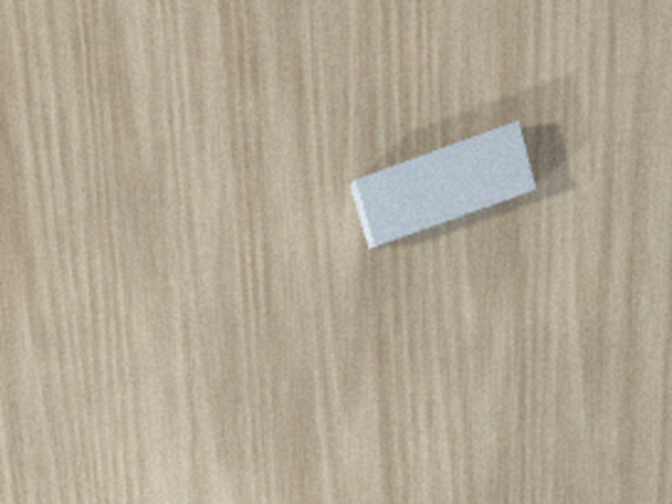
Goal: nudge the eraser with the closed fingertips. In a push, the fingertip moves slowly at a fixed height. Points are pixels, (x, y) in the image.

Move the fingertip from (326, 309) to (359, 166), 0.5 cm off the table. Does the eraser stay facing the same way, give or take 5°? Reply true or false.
false
